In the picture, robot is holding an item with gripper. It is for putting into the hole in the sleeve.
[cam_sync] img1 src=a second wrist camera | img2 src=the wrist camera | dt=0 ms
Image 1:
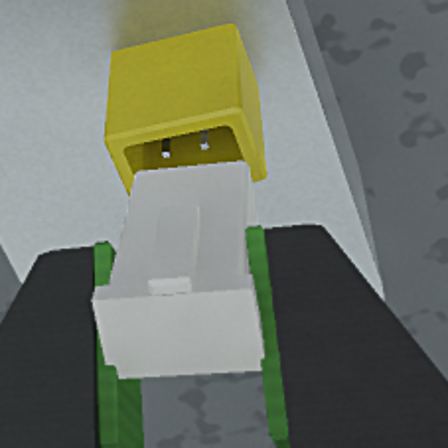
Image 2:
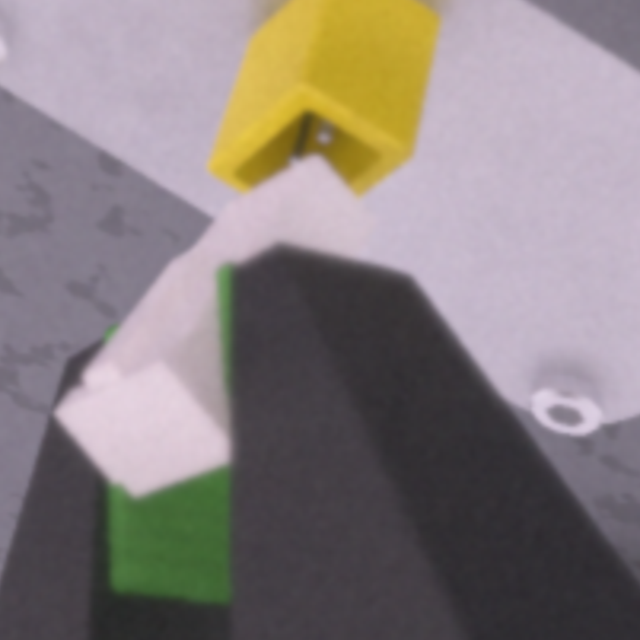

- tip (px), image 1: [196, 195]
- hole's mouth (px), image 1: [185, 160]
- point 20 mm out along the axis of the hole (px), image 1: [186, 322]
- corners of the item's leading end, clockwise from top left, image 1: [133, 170], [247, 158], [259, 221], [146, 230]
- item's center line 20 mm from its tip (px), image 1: [180, 317]
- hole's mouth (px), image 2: [305, 165]
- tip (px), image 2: [301, 213]
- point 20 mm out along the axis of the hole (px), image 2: [240, 400]
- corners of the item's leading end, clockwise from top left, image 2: [225, 204], [318, 150], [383, 223], [285, 272]
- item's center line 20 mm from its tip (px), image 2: [162, 406]
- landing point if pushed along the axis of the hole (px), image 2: [315, 161]
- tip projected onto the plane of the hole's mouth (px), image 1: [195, 160]
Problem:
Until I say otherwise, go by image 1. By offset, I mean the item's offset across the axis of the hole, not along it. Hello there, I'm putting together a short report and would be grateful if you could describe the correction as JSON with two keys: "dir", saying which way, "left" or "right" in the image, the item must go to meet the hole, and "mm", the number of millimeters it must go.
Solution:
{"dir": "left", "mm": 1}
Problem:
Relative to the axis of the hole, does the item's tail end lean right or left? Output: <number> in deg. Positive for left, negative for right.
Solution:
4
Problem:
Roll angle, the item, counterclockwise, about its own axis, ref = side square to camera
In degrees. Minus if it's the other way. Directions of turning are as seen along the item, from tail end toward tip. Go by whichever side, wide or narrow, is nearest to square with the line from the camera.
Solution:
17
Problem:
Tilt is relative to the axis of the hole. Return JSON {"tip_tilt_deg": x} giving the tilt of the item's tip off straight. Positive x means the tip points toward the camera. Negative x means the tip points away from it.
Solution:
{"tip_tilt_deg": -16}
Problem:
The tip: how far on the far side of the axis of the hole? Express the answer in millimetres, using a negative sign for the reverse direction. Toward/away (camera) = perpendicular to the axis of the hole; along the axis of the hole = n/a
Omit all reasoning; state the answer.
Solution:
0
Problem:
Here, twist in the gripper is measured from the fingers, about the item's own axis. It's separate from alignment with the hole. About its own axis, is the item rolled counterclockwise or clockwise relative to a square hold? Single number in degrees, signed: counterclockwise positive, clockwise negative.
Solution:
0
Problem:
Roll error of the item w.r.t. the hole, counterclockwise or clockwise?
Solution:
clockwise
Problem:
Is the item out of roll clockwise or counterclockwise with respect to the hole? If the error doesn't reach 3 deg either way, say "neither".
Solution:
clockwise
